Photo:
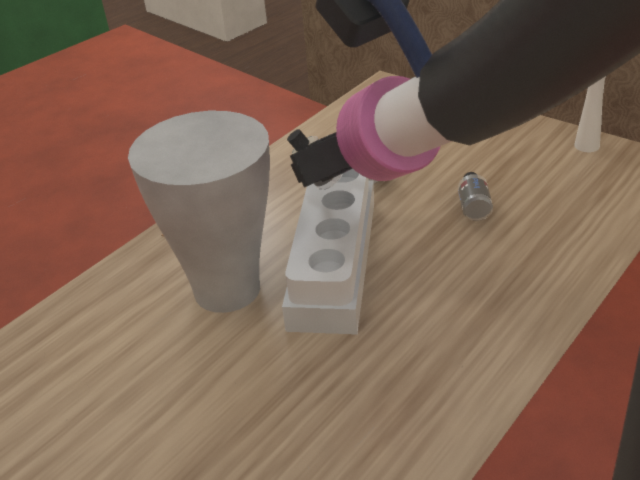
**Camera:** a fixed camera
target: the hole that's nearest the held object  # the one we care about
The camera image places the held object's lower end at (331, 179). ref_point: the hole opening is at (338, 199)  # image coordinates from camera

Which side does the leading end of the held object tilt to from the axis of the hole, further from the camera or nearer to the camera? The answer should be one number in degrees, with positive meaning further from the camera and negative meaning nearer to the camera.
-4
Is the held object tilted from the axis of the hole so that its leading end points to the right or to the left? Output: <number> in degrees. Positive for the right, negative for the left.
32
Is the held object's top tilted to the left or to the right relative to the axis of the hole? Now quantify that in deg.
32° left
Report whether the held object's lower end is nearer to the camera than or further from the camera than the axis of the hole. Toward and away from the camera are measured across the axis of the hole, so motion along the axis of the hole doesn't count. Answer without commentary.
Further
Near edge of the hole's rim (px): (339, 209)
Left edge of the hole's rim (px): (321, 201)
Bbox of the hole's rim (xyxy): [321, 190, 354, 209]
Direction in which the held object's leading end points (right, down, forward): [0.60, 0.66, 0.46]
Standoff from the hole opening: 15.9 mm
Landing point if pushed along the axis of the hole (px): (332, 195)
